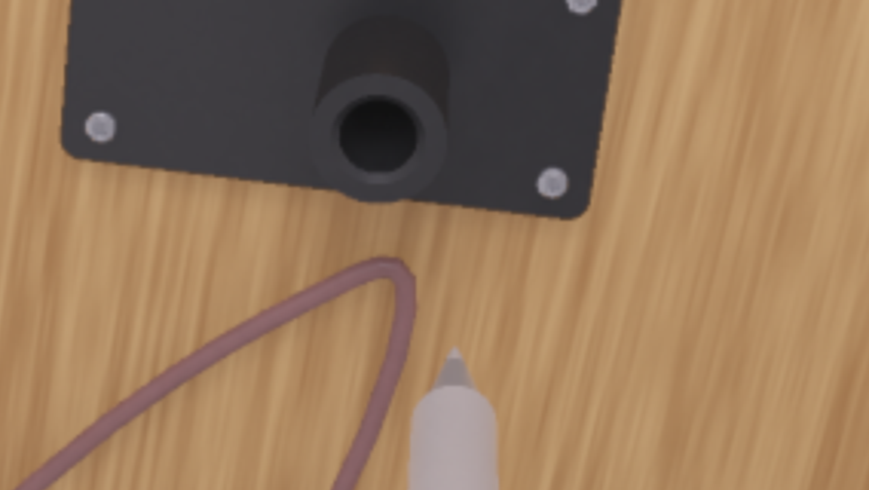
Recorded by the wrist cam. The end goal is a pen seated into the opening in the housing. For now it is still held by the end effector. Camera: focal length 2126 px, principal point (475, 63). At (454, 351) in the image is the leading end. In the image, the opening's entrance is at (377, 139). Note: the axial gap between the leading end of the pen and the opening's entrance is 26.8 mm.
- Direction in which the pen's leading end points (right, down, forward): [0.00, -0.31, 0.95]
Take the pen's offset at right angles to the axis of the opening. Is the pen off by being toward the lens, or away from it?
Away from the lens, 14.0 mm.
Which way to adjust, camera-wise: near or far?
Near.
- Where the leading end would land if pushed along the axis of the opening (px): (457, 253)
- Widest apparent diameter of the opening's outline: 79 px
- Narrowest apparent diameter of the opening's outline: 73 px
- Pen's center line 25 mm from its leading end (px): (453, 463)
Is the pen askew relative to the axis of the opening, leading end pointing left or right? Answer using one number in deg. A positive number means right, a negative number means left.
0
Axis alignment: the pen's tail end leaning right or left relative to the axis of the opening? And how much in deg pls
0 deg
